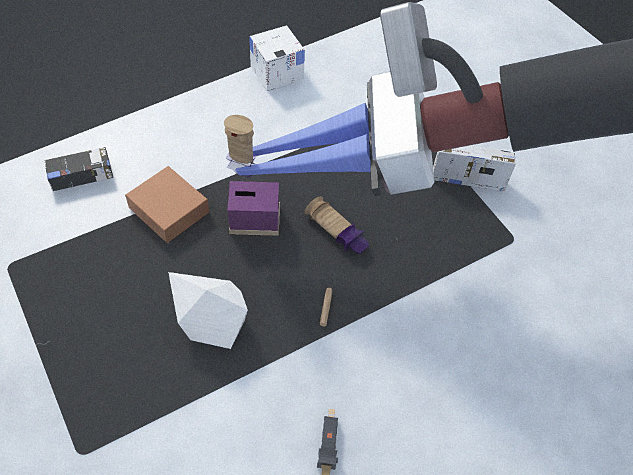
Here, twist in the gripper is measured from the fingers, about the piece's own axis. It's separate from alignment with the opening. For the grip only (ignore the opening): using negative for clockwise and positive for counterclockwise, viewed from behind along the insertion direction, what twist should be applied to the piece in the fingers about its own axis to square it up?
20°
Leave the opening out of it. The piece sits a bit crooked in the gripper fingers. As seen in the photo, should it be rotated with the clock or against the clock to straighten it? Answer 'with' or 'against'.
against
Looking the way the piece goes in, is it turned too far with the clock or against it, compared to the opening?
With it
